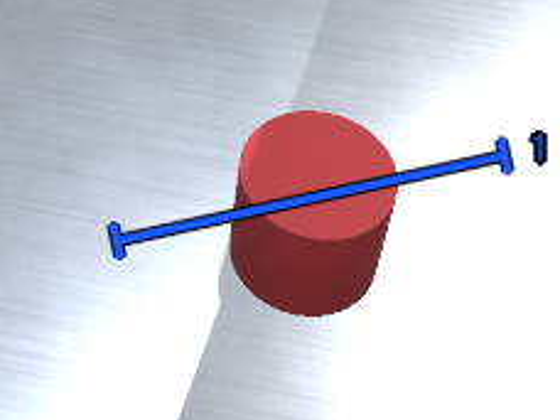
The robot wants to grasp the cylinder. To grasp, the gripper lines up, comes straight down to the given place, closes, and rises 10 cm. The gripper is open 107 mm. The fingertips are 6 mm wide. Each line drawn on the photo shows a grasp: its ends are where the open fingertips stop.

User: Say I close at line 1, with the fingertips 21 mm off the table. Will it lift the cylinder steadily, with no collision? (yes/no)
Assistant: yes
